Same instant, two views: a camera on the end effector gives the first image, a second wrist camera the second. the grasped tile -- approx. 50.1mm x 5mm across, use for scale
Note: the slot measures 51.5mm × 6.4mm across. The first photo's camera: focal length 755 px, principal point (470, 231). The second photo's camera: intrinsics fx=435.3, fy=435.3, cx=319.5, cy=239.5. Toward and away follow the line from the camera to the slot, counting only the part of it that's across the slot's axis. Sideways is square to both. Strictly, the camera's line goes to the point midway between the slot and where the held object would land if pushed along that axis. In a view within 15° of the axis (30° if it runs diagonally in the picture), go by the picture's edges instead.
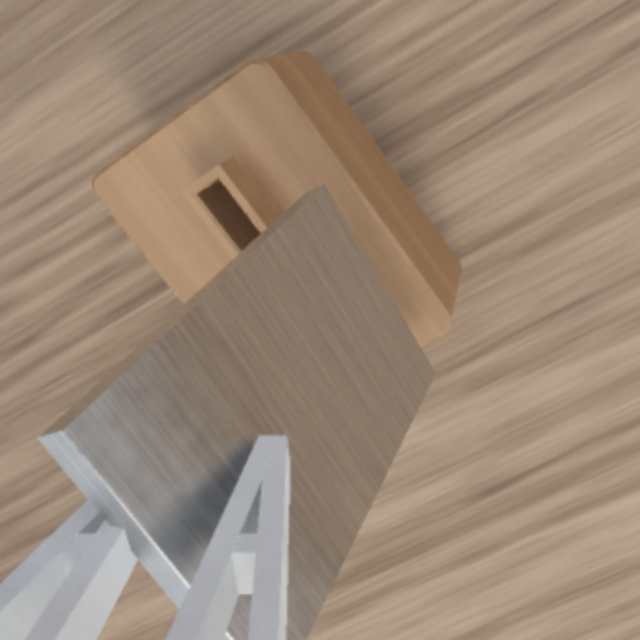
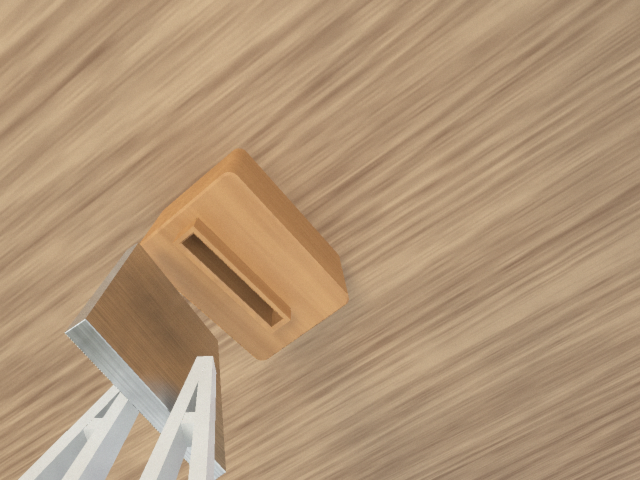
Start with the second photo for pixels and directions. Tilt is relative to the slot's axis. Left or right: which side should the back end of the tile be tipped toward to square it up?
Left
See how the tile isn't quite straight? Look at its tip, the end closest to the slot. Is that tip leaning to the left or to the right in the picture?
Left
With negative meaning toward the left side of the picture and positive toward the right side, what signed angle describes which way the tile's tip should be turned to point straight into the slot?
+5°
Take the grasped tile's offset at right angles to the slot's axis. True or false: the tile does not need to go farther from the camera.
True
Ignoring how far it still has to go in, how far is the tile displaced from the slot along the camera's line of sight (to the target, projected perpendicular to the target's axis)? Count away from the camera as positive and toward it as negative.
+10.5 mm
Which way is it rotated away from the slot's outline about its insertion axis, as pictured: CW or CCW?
CW
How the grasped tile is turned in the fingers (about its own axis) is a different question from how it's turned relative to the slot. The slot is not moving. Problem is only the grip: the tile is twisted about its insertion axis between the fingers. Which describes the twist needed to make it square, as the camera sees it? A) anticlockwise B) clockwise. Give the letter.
B
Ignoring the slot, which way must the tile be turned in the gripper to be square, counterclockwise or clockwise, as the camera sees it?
It must be turned clockwise in the gripper.
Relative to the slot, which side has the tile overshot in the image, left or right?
Left
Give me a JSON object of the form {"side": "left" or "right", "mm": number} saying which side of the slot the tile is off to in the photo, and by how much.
{"side": "left", "mm": 20.4}
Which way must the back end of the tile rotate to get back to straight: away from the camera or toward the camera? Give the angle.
Away from the camera, 16°
